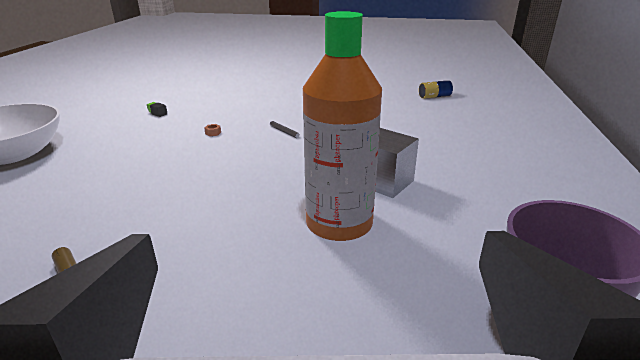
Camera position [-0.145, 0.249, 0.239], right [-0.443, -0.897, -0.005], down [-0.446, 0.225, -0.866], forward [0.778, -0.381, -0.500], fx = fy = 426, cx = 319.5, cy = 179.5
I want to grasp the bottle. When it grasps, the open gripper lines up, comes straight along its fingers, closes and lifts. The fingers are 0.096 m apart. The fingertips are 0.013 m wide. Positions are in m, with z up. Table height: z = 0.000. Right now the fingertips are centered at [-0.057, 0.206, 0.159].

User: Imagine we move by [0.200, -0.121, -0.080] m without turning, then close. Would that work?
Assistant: Yes.

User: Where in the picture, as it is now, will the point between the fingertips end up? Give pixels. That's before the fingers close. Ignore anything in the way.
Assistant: [342, 148]

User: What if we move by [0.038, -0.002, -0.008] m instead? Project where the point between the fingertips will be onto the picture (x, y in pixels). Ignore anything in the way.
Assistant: [278, 205]

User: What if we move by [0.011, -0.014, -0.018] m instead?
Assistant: [340, 259]
